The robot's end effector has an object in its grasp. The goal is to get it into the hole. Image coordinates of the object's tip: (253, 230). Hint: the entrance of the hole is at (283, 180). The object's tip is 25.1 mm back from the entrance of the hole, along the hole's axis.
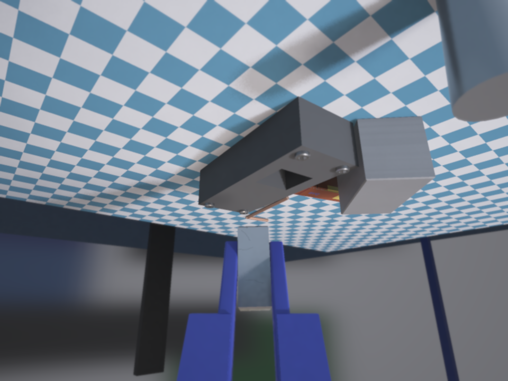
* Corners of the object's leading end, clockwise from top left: (239, 226), (266, 225), (266, 233), (240, 234)
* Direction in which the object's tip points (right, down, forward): [-0.03, -0.91, 0.42]
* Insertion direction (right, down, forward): [-0.01, -0.94, 0.35]
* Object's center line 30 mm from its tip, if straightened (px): (253, 291)

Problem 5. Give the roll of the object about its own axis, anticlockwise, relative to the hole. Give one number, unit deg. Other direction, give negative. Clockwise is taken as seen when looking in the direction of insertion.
35

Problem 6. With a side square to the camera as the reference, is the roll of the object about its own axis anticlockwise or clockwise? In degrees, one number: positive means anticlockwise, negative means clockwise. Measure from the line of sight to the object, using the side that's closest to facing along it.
0

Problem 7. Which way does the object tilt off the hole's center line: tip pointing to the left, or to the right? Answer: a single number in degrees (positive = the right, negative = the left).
-1

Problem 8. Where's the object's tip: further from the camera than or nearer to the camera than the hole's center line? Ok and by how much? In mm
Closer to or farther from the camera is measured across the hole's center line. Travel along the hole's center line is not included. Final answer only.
Further, 6.0 mm

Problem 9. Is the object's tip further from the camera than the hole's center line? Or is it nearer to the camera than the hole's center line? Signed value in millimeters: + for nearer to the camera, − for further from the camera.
-6.0

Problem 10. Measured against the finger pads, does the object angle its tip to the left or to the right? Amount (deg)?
Left, 1°
